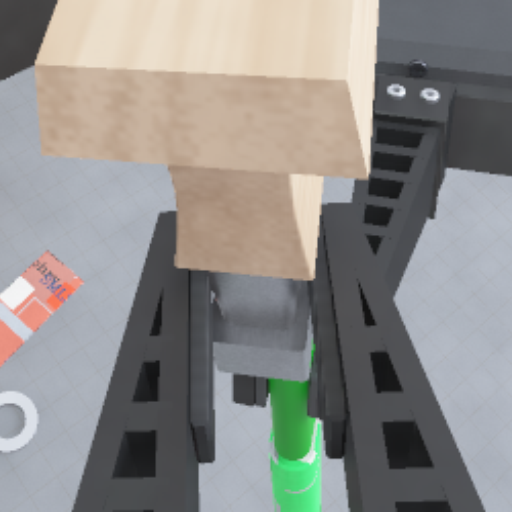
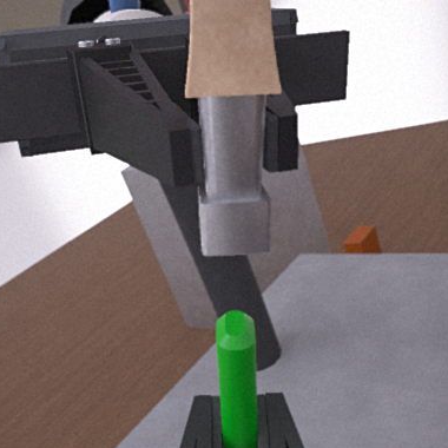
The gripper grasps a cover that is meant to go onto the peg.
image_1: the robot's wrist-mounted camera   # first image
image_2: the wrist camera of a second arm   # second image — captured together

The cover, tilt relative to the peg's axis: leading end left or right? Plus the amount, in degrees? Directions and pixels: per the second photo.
left, 1 deg
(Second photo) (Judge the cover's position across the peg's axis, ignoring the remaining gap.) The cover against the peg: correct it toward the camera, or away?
toward the camera
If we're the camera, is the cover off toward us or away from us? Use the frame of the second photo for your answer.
away from us
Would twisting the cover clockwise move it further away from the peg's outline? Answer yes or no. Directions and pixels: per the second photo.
No
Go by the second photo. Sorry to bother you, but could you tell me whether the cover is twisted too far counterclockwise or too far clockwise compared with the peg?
Counterclockwise
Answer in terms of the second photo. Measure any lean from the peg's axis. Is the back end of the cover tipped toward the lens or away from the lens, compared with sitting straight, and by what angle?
Away from the lens, 4°
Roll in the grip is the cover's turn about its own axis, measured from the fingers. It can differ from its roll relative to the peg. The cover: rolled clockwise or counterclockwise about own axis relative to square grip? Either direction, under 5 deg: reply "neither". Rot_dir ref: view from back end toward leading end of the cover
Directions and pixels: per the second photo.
clockwise
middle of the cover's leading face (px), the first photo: (269, 313)
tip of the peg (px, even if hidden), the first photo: (289, 284)
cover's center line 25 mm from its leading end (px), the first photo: (255, 227)
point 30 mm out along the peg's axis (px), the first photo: (284, 175)
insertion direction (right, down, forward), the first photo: [0.09, 0.73, 0.68]
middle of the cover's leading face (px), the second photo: (232, 239)
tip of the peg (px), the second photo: (234, 322)
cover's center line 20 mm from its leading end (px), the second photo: (230, 142)
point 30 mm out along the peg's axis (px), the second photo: (228, 177)
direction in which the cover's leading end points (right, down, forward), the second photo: [0.04, 0.92, 0.40]
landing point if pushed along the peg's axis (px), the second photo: (235, 292)
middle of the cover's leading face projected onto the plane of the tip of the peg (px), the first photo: (272, 354)
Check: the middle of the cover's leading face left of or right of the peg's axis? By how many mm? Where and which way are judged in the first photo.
left, 3 mm
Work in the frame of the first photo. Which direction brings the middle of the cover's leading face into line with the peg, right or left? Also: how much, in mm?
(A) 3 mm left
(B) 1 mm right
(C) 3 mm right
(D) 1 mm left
C
